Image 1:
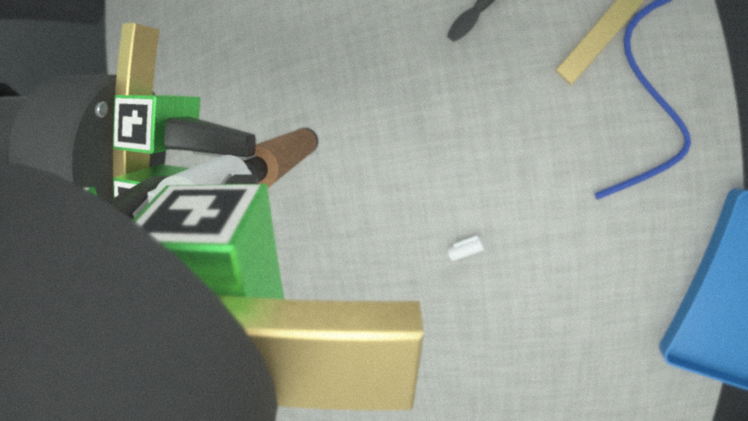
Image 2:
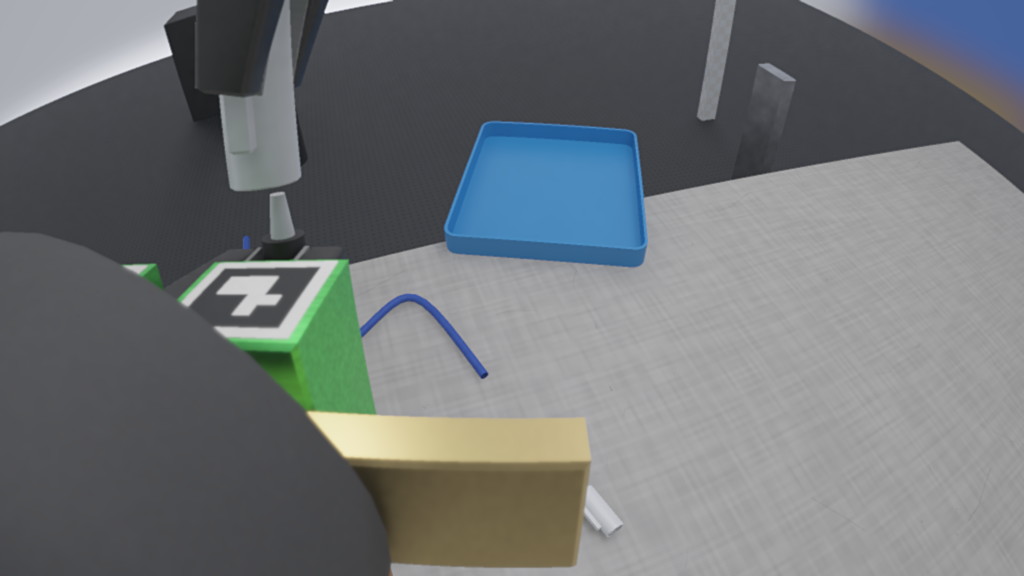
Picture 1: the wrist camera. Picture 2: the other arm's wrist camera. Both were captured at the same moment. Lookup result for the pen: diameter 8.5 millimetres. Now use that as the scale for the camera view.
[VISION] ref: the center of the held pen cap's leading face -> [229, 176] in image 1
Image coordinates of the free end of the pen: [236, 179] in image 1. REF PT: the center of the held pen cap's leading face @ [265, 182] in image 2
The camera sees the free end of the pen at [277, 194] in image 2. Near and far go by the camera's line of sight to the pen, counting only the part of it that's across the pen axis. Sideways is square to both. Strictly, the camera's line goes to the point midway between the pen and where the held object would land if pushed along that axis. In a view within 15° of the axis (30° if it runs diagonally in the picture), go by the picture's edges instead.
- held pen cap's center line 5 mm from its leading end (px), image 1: [222, 180]
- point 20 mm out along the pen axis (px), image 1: [208, 196]
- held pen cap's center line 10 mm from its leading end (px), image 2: [259, 122]
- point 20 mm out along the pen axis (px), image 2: [265, 73]
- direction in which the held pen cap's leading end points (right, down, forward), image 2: [0.01, 0.92, 0.40]
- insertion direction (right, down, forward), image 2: [0.01, 0.92, 0.40]
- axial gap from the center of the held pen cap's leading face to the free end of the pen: 2.4 mm
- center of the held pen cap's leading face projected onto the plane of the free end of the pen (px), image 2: [267, 196]
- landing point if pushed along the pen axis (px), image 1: [232, 175]

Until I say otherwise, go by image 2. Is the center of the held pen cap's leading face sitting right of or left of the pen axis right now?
left

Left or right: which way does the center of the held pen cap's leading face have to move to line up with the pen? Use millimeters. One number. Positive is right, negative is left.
1.7

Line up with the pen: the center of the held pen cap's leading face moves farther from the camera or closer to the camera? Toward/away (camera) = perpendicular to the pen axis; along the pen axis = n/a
farther

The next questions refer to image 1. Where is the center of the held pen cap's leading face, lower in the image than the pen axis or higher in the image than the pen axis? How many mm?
higher, 1.7 mm

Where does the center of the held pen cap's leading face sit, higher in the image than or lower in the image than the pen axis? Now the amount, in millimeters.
higher, 1.7 mm
